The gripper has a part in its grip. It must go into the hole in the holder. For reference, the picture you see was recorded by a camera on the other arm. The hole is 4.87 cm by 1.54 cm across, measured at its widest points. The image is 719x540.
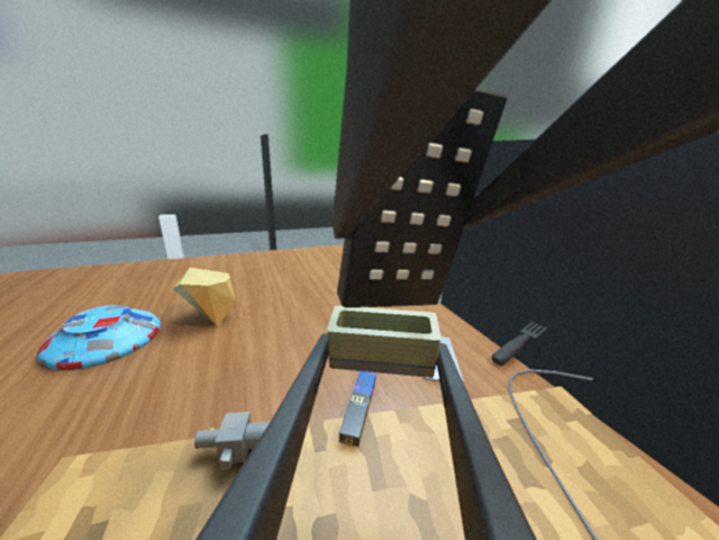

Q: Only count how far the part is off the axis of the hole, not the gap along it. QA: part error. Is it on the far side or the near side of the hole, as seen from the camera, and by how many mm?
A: Near side, 9.5 mm
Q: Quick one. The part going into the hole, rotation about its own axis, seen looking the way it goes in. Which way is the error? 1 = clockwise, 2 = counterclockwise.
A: 2
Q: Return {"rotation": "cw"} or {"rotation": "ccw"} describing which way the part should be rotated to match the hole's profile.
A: {"rotation": "cw"}
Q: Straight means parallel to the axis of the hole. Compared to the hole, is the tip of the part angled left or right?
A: Left.
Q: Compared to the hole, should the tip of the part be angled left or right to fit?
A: Right.
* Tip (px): (388, 299)
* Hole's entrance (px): (383, 321)
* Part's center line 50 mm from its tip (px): (414, 190)
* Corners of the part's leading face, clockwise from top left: (337, 292), (425, 291), (437, 305), (343, 308)
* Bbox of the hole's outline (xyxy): [335, 309, 433, 334]
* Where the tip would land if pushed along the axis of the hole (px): (385, 333)
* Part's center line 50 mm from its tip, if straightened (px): (395, 188)
